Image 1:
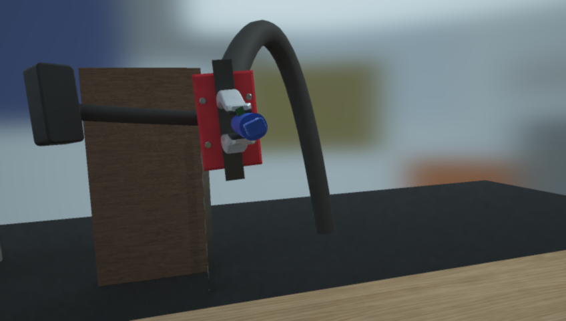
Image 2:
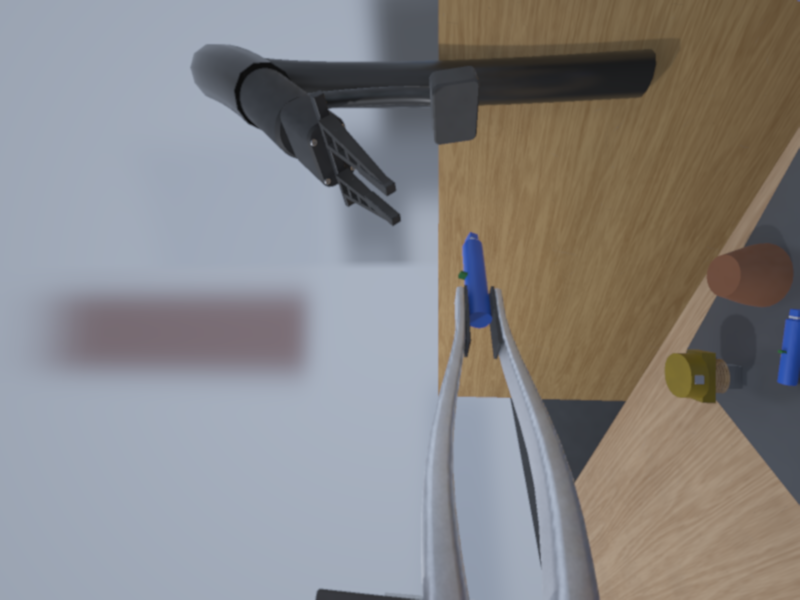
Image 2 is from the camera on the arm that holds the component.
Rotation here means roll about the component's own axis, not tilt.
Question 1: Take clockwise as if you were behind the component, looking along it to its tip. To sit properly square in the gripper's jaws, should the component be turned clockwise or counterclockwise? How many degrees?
19° counterclockwise
